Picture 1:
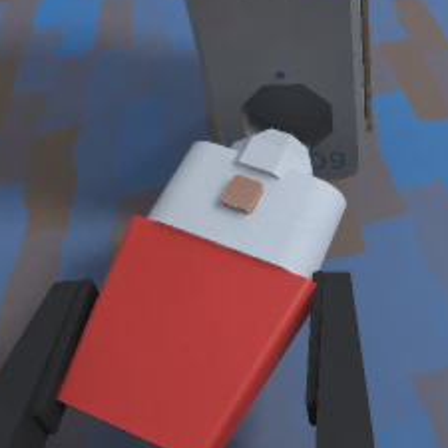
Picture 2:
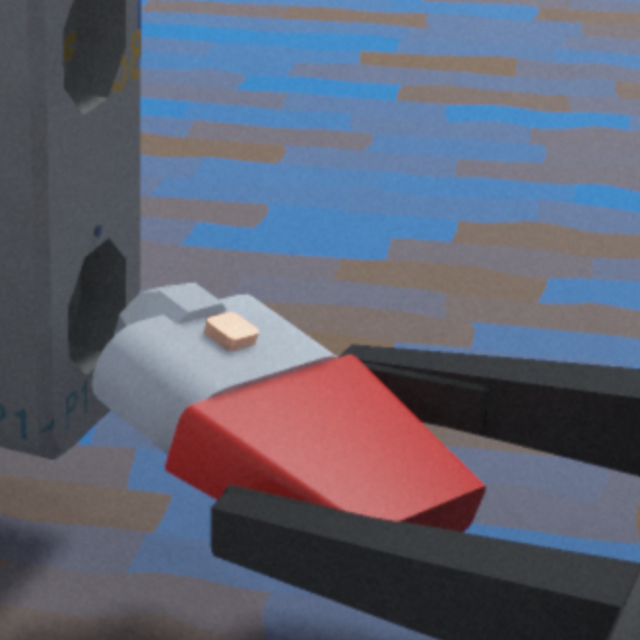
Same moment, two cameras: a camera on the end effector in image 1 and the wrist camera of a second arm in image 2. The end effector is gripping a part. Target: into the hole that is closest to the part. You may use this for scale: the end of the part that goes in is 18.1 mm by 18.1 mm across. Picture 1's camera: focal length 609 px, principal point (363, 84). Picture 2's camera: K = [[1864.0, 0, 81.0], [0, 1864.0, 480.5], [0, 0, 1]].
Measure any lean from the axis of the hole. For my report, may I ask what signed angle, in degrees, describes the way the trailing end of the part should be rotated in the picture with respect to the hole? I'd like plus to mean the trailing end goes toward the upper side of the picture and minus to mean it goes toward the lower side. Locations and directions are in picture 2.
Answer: +20.8°

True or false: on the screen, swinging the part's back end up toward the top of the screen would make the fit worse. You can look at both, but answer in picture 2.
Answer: False

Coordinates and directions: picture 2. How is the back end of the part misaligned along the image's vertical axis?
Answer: Tilted down

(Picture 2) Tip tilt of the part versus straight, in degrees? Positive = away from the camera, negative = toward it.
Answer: +14.0°

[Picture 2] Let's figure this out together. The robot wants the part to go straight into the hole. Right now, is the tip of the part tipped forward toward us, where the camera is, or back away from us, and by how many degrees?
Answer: Back away from us, 14.0 degrees.

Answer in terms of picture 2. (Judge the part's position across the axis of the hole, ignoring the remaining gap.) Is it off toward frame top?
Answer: No

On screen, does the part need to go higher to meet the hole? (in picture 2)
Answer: Yes
